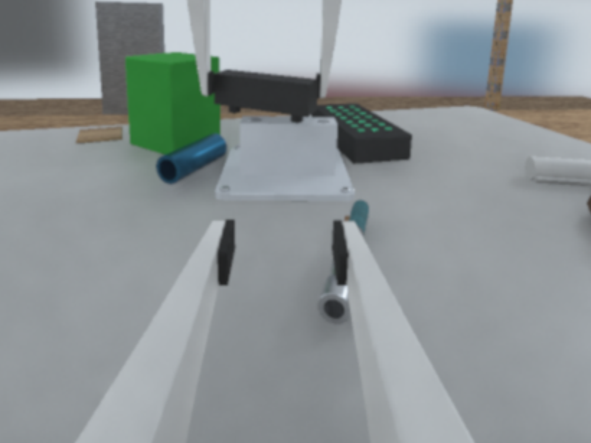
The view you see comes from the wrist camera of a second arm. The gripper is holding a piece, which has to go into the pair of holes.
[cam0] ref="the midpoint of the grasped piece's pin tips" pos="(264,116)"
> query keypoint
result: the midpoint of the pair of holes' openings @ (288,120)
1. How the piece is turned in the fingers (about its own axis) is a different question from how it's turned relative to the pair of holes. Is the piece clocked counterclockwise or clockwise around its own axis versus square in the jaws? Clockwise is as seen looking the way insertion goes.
clockwise
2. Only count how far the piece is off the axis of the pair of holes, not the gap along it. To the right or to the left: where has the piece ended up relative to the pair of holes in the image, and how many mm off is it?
To the left, 15 mm
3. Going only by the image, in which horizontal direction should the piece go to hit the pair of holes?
Rightward
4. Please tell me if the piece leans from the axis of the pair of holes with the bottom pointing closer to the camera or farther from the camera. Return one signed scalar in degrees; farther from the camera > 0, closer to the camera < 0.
3
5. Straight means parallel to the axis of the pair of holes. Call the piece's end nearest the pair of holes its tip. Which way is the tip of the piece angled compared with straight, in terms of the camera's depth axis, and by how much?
Away from the camera, 3°
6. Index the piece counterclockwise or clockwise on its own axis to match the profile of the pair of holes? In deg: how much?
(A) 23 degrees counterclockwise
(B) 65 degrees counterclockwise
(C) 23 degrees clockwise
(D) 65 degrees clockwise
A
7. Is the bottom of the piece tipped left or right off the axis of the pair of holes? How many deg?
0 degrees
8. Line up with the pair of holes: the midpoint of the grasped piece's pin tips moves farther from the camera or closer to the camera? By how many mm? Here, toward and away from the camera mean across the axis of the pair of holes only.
Hard to tell from this view: probably between 7 mm closer and 8 mm farther. I'd look again from closer, or from another side.
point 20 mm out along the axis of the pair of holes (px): (289,89)
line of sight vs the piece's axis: 72 degrees
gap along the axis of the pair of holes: 3 mm
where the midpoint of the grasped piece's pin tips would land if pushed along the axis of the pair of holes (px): (264,121)
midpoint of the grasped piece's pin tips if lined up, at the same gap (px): (288,115)
